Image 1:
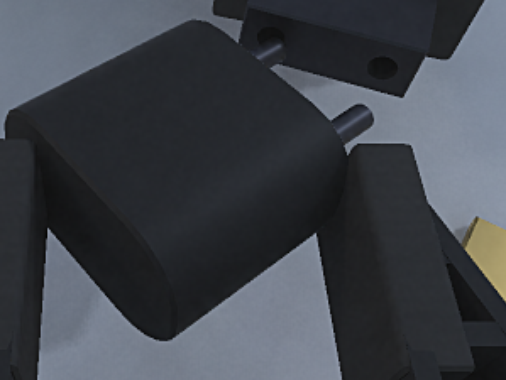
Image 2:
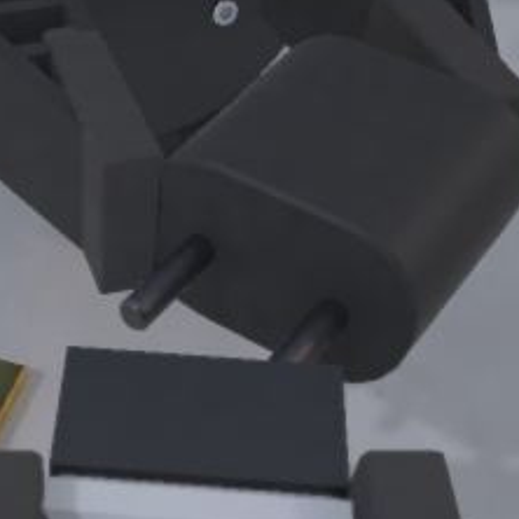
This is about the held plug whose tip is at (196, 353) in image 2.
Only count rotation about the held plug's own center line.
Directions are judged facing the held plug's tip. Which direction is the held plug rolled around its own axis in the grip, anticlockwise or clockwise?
Anticlockwise
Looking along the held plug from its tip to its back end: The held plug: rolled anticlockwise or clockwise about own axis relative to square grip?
Anticlockwise
